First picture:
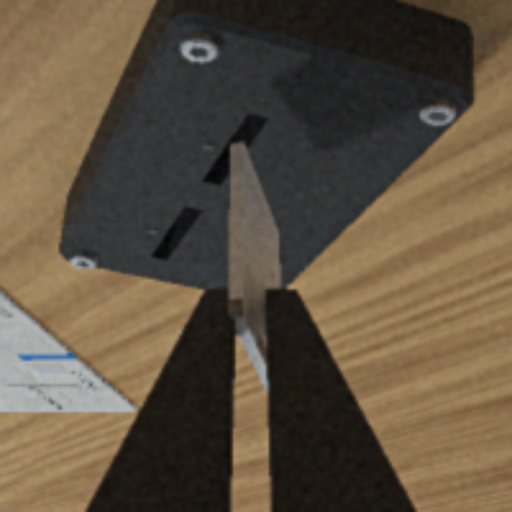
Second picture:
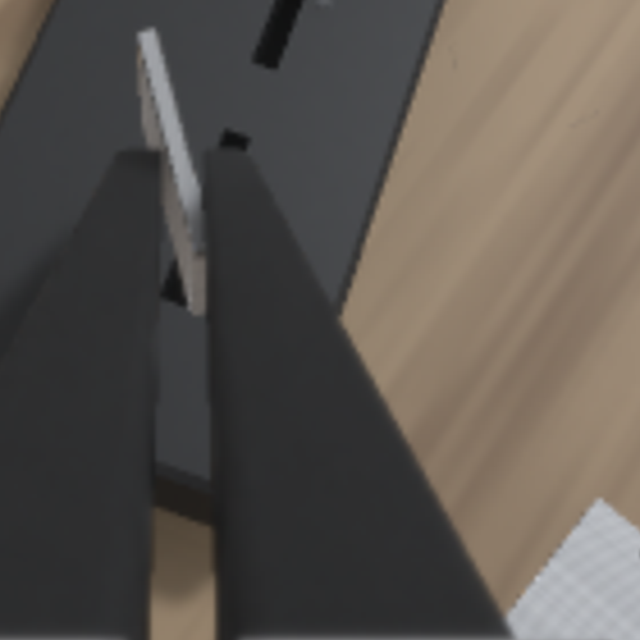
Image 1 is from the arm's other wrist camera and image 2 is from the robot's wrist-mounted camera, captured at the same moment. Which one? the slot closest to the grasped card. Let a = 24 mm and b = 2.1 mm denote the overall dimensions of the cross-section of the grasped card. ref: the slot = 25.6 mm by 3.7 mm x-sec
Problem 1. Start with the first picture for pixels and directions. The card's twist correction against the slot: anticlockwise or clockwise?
The twist correction is clockwise.
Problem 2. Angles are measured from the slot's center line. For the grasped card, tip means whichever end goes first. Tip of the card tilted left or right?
Left
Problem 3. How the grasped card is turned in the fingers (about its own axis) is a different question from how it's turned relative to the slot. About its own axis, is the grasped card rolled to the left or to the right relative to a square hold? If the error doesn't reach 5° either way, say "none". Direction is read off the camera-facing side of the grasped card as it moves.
Left
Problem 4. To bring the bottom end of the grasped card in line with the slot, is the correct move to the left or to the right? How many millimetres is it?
Left, 4 mm
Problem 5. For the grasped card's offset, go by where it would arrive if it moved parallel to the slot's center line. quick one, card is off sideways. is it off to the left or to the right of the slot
to the right
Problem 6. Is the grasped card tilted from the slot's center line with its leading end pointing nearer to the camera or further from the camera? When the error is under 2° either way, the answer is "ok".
Further
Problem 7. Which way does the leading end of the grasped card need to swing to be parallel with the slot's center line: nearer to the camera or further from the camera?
Nearer
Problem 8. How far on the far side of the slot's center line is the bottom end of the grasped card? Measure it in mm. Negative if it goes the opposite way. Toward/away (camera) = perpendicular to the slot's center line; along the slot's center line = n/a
-6
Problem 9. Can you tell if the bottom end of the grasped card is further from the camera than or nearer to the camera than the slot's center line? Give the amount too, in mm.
Nearer, 6 mm
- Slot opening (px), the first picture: [233, 151]
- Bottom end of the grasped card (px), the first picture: [256, 189]
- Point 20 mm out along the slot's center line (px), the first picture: [223, 257]
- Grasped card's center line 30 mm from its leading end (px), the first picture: [256, 347]
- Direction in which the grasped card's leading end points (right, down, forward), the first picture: [0.00, -0.84, 0.55]
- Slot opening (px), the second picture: [205, 215]
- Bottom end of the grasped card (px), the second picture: [175, 218]
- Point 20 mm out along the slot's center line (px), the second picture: [221, 140]
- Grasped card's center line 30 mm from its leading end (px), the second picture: [174, 144]
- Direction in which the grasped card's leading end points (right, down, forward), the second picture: [0.00, 0.27, 0.96]
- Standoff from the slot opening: 10 mm
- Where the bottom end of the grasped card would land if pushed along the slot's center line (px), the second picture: [169, 253]
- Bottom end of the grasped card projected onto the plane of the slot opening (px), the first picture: [260, 136]
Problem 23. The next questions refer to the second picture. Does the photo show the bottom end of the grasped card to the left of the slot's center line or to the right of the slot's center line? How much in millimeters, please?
Left, 4 mm
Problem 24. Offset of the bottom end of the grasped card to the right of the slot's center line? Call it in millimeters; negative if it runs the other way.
-4
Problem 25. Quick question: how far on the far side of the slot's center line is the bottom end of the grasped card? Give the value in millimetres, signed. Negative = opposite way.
-6
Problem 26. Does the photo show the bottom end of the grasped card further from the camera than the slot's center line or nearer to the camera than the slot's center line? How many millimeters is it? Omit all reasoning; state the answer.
Nearer, 6 mm
